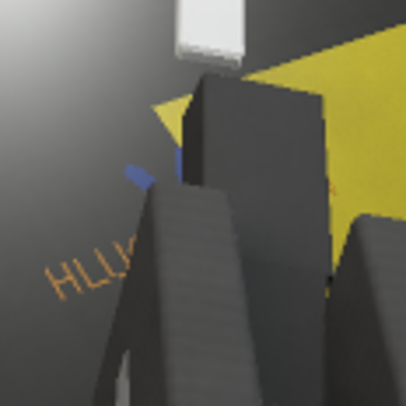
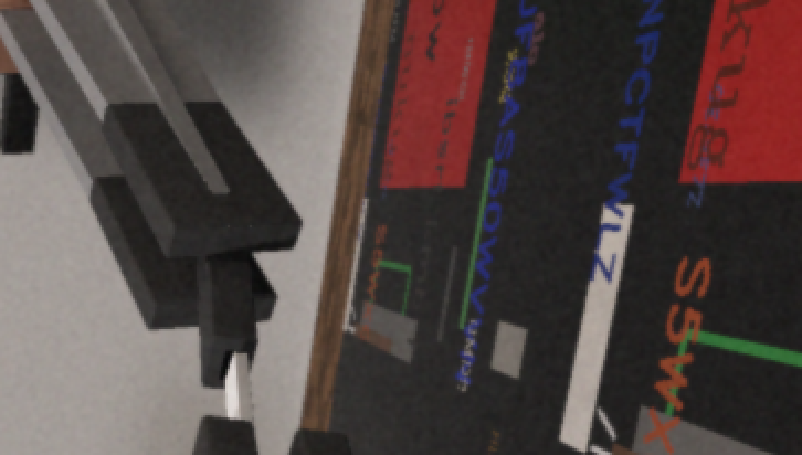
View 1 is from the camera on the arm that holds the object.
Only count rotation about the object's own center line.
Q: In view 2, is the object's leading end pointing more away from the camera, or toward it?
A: toward
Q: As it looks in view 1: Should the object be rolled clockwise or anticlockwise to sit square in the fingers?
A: anticlockwise
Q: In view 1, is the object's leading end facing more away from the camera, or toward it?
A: away
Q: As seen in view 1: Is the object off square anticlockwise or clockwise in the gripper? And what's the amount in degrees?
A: 3° clockwise
